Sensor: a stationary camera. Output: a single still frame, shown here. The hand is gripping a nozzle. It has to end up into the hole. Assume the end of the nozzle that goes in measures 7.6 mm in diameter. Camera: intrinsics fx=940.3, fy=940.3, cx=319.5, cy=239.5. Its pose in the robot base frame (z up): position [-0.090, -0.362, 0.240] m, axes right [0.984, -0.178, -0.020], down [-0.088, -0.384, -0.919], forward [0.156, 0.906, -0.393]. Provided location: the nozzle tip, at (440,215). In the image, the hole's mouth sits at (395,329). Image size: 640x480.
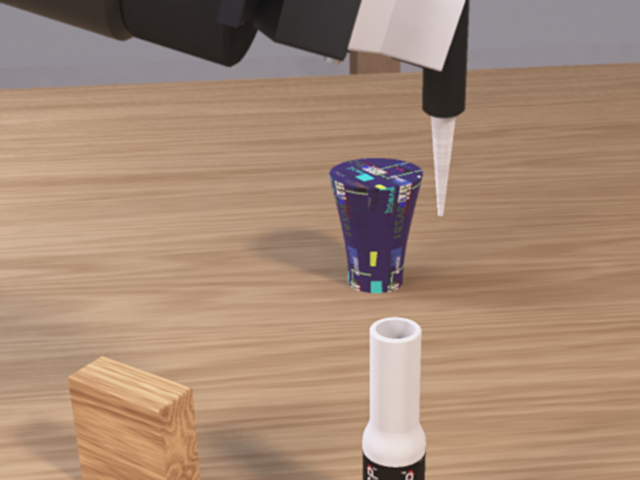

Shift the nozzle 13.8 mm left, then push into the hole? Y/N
No. Swing the nozzle's top 7 degrees away from the camera, pivoting on its tip. Then make that move, and push it straight in.
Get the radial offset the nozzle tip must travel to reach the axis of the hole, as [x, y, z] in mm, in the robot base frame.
[-12.8, 5.3, 0.0]
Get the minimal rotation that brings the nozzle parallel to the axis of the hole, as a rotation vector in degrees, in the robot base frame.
[-6, 2, 0]
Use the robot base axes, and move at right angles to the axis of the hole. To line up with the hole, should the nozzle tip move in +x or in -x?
-x
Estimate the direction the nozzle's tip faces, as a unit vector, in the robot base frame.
[0.04, 0.11, -0.99]
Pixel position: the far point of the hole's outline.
(396,319)
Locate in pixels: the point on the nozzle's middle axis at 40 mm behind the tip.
(443,96)
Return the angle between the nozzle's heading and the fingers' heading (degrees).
73 degrees
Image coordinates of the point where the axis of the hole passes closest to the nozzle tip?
(397,212)
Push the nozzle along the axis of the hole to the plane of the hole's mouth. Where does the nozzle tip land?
(436,332)
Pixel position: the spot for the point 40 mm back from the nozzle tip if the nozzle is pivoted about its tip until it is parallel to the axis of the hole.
(444,91)
